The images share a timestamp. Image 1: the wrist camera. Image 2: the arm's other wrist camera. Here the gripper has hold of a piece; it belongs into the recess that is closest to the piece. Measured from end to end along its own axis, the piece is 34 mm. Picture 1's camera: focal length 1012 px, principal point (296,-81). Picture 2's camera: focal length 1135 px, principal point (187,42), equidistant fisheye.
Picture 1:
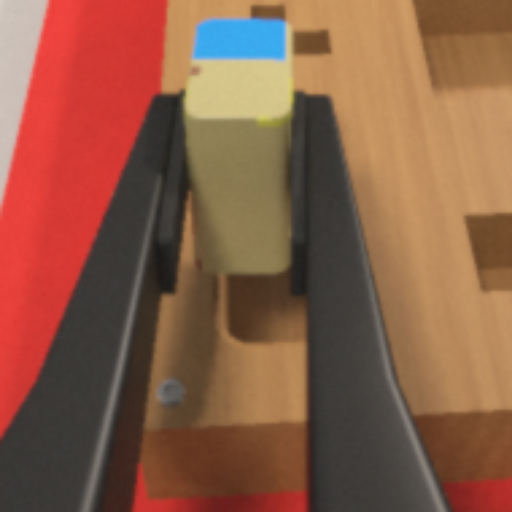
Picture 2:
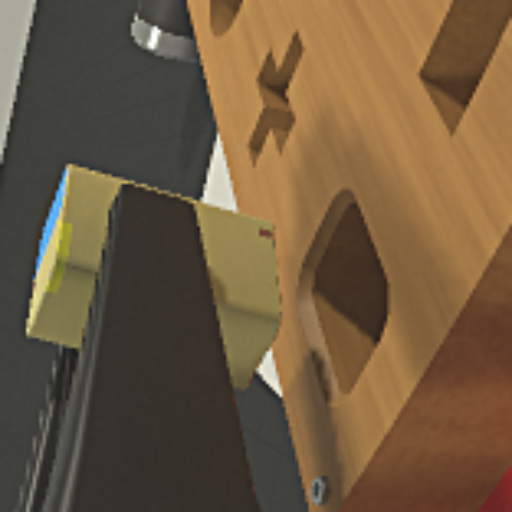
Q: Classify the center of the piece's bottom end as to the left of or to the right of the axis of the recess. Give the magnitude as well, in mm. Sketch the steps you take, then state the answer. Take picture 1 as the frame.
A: Leading end at (244,216), recess at (279,262)
Gap along the axis ≈ 11.1 mm
Pushed straight in, it lands at (247,255)
Its miss has a component of 31.8 px to the left
Scale that way ≈ 5.5 px/mm
Offset = 31.8 / 5.5 = 5.8 mm
=> 5.8 mm left
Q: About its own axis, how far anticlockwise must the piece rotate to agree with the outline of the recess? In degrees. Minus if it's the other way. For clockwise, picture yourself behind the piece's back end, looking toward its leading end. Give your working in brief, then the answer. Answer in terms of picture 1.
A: Across its leading end, its midline runs from (198,216) to (291,217)
Matched to the recess, that would run from (198,218) to (291,215)
So it's rolled about 3° clockwise
=> 3
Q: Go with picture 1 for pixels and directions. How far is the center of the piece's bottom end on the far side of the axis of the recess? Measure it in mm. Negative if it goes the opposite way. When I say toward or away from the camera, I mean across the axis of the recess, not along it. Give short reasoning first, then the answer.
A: Picture 1: leading end at (244,216), recess at (279,262)
Picture 2: leading end at (258,304), recess at (339,294)
Let g be the gap along the axis, d the offset away from picture 1's camera, and s the offset to the right in picture 1
s ≈ -5.8 mm
In picture 1 it looks 7.8 mm out along the axis: 0.59 g + 0.81 d + 0.02 s = 7.8
In picture 2 it looks 12.1 mm out along the axis: 0.91 g + 0.33 d - 0.24 s = 12.1
Solving: g = 11.2 mm, d = 1.6 mm
=> 1.6
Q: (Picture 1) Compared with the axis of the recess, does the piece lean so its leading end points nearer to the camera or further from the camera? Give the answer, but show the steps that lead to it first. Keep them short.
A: If it were straight, the piece would be seen about 39° from end-on
It's seen about 44° from end-on
Its back end leans 44 - 39 = 5° further from the camera, so its leading end points nearer to the camera
=> Nearer
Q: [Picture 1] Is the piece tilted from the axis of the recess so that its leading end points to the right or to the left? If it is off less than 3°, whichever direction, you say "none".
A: none
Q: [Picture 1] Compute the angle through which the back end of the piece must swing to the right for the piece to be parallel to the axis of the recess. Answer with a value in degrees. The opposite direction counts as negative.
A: -1
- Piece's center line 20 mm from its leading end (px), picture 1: (242,129)
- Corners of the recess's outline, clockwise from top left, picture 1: (223,199), (328,194), (342,332), (222,339)
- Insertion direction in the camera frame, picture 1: [0.01, 0.82, 0.58]
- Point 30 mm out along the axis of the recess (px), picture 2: (153,261)
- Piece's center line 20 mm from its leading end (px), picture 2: (134,271)
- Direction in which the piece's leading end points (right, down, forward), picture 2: [0.94, 0.29, 0.16]
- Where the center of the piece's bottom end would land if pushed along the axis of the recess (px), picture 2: (322,315)
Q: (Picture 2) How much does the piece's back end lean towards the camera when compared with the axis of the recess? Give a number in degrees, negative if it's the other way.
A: -4
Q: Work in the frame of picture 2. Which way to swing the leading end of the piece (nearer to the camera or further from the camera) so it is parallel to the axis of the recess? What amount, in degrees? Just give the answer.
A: 4° further
